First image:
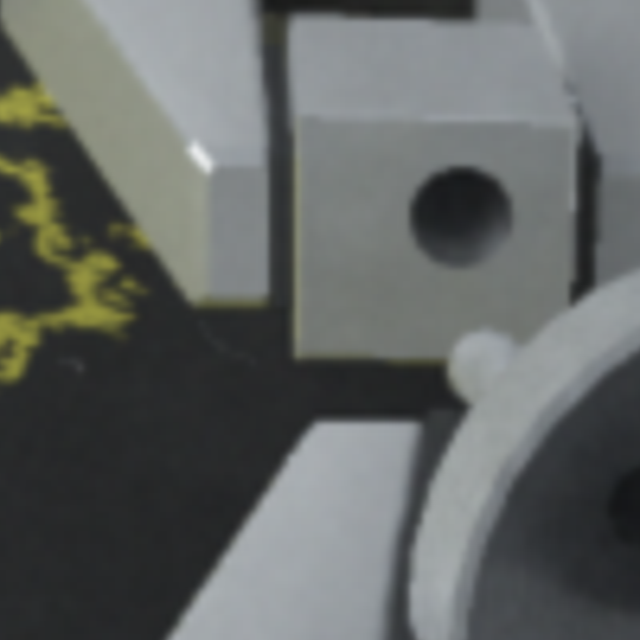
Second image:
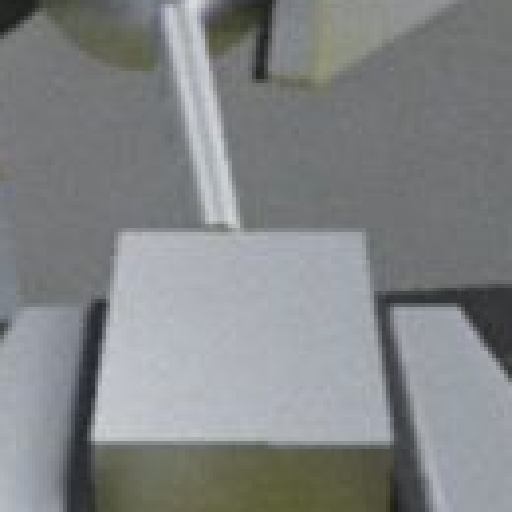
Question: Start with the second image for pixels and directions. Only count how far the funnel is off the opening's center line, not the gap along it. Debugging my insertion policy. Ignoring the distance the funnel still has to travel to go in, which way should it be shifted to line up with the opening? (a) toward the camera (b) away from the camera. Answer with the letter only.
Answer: a

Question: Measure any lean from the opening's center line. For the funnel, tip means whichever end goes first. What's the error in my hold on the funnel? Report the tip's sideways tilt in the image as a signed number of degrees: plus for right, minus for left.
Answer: 7°

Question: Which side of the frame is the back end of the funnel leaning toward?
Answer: Left

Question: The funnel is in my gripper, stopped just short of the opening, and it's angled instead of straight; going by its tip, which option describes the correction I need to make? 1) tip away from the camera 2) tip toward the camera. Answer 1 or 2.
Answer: 2

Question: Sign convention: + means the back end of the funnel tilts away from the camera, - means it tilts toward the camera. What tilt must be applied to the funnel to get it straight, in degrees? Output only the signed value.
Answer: +9

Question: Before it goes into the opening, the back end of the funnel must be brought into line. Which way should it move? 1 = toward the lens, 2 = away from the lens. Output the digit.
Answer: 2
